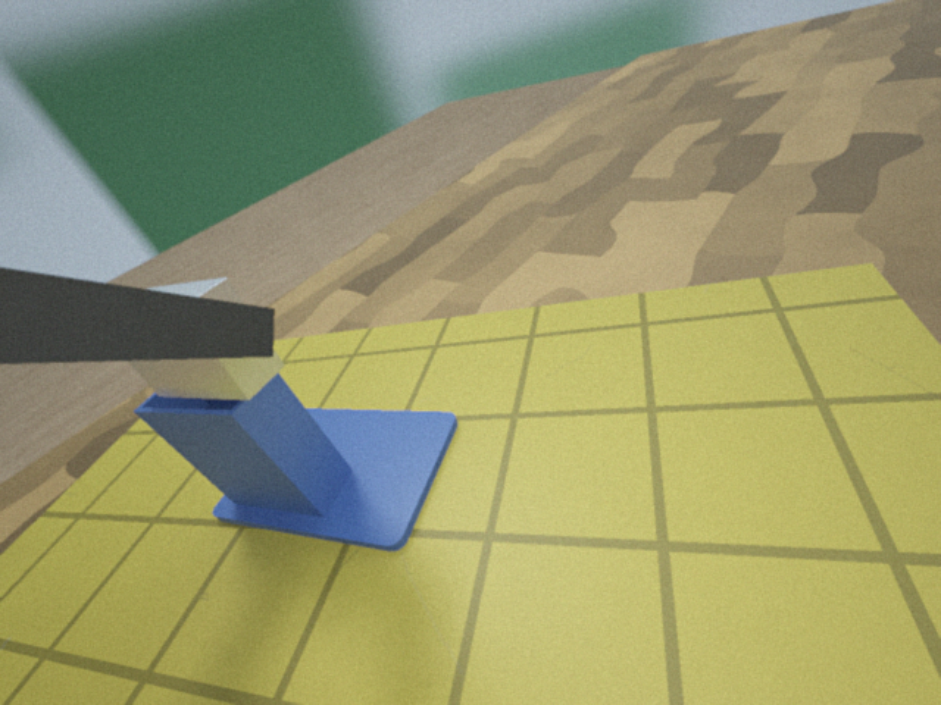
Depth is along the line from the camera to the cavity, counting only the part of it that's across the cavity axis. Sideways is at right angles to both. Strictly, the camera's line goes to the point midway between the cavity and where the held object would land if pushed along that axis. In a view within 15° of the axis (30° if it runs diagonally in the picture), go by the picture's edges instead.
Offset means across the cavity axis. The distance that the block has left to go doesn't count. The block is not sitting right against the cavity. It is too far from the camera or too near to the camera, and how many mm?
Too near to the camera, by 5.9 mm.

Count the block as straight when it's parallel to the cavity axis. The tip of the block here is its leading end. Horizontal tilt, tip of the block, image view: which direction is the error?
Left

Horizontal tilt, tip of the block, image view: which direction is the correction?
Right

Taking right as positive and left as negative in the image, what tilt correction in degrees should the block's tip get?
3°

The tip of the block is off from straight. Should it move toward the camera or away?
away

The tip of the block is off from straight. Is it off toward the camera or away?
toward

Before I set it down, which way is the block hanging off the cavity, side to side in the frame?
Right

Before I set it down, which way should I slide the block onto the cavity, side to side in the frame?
Left
